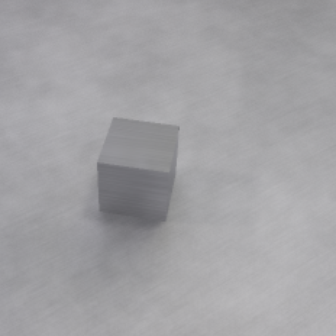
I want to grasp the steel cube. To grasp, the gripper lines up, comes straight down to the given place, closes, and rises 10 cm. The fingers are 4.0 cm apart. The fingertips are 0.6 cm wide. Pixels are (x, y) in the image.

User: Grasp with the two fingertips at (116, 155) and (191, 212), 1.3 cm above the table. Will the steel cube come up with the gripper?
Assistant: No.
